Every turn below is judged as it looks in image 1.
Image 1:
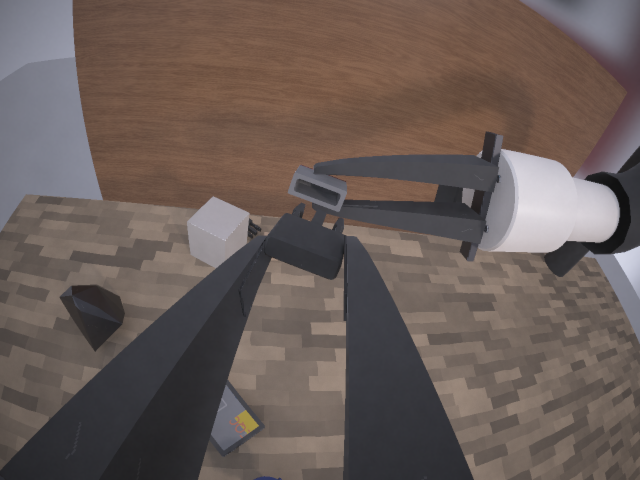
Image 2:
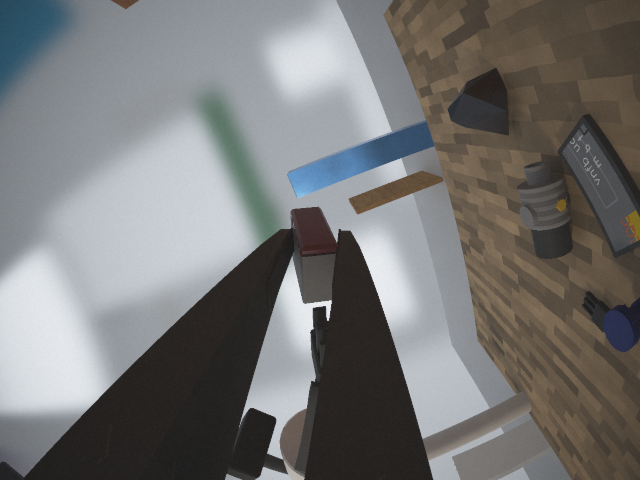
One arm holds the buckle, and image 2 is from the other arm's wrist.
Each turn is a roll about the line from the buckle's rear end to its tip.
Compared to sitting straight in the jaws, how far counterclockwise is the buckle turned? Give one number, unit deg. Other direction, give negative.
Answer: -20
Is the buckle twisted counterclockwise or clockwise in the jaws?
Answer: Clockwise
